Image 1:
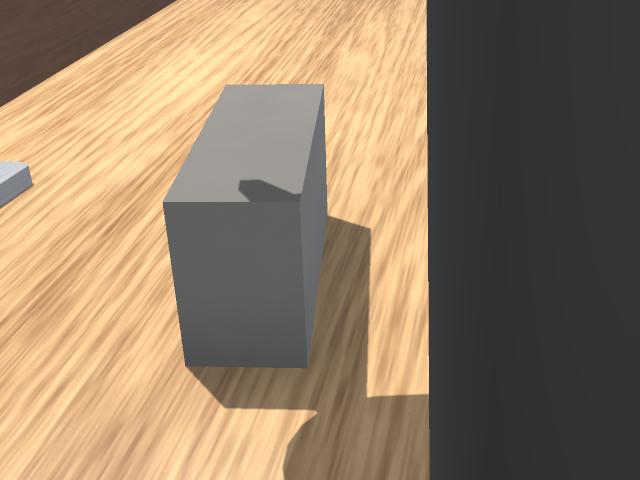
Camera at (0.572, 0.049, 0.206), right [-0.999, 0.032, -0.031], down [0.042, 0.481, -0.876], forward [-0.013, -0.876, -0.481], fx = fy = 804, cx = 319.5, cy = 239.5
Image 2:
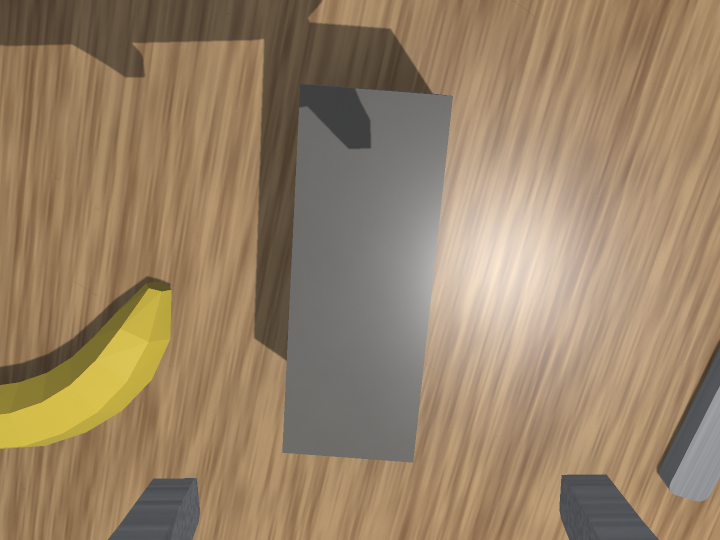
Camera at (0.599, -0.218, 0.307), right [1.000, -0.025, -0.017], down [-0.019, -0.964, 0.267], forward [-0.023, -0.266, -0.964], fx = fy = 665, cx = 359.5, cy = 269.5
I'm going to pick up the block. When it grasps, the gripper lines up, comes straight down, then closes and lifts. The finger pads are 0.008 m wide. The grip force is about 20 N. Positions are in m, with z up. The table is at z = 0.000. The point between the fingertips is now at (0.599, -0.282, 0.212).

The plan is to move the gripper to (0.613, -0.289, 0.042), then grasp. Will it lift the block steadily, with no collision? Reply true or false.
false
